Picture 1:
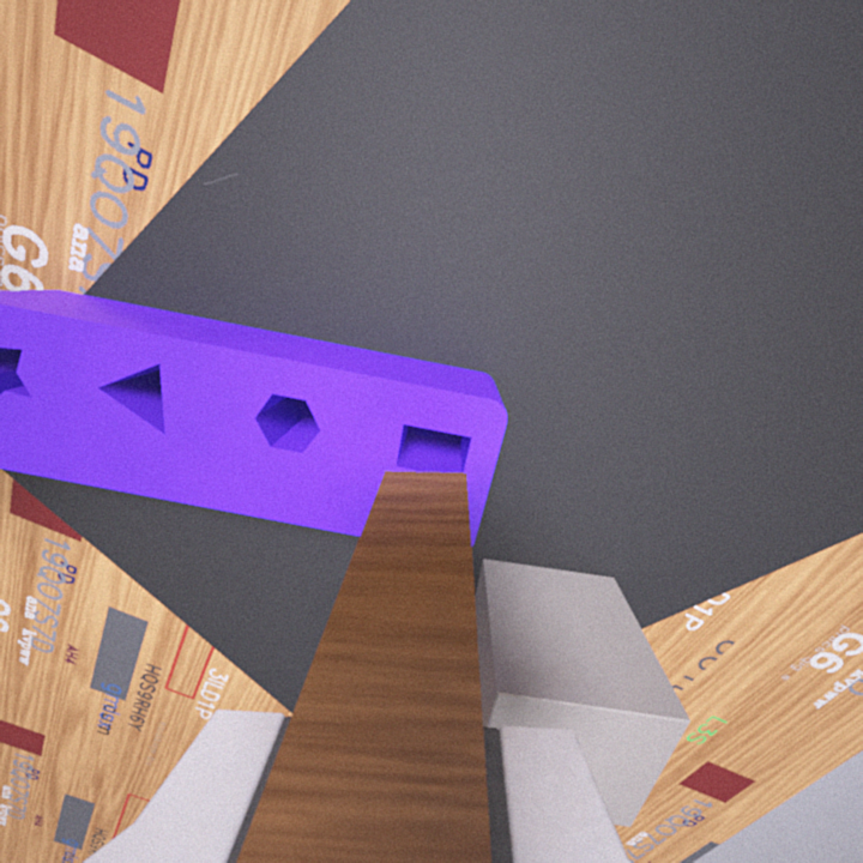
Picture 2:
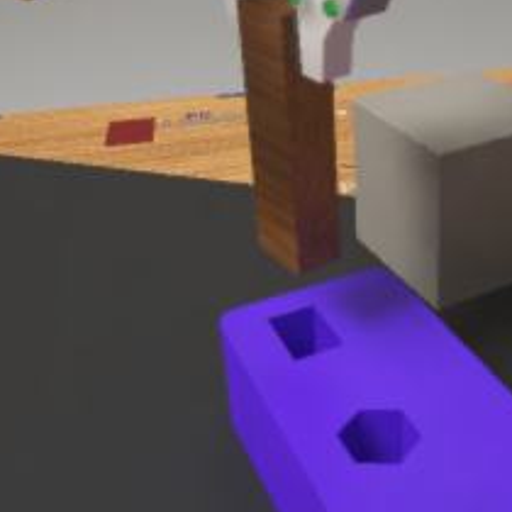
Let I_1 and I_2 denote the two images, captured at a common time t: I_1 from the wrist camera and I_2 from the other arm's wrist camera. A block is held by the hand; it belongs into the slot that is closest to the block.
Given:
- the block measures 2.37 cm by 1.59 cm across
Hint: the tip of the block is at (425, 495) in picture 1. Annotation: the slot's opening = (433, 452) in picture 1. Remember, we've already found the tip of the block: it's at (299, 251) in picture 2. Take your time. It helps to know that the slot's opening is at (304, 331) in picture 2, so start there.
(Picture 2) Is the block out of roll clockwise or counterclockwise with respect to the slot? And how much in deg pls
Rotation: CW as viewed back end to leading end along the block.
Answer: 10.5° counterclockwise
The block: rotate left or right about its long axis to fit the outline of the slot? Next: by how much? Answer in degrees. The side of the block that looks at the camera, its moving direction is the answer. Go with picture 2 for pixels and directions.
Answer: 10.5° left
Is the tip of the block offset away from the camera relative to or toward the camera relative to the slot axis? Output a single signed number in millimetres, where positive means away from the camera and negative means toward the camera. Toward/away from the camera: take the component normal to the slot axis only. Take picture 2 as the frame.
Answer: 0
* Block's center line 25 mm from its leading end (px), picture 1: (418, 550)
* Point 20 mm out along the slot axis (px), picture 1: (429, 477)
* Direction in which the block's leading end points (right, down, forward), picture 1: [0.06, -0.36, 0.93]
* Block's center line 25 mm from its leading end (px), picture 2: (294, 182)
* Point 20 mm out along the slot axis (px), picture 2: (301, 282)
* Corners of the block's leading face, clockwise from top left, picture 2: (259, 245), (299, 229), (341, 258), (298, 276)
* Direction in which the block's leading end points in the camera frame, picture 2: [0.03, 0.90, 0.44]
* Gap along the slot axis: 32 mm
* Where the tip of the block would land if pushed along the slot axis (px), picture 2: (305, 332)
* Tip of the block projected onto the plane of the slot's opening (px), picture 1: (432, 451)
